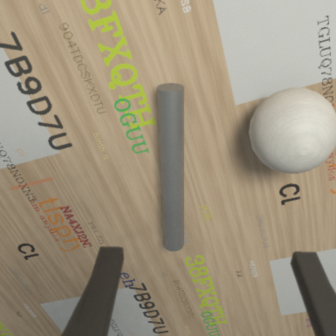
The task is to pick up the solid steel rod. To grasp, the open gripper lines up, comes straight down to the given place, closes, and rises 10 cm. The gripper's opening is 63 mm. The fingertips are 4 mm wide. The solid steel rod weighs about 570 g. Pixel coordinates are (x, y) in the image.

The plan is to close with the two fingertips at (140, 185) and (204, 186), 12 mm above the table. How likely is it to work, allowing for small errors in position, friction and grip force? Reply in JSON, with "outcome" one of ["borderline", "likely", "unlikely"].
{"outcome": "borderline"}
